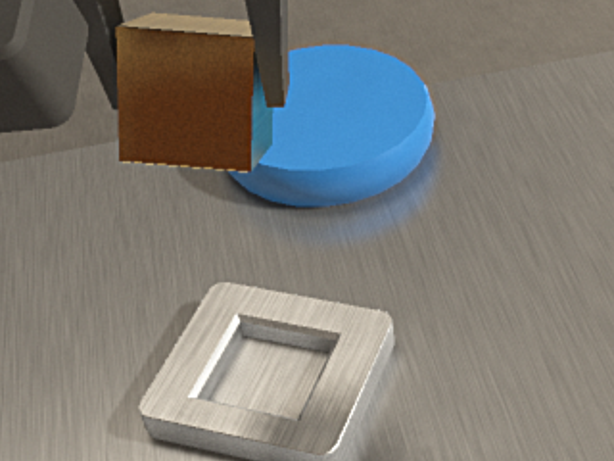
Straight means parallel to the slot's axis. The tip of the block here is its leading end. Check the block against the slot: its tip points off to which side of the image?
Left

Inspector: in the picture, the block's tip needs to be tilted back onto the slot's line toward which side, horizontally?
Right

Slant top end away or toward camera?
toward

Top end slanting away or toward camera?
away

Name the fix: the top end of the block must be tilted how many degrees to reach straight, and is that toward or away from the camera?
23 degrees toward the camera

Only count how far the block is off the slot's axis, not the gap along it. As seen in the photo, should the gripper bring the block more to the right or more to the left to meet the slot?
It should bring it more to the right.

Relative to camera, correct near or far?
Far

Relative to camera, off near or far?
Near

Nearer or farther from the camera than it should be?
nearer
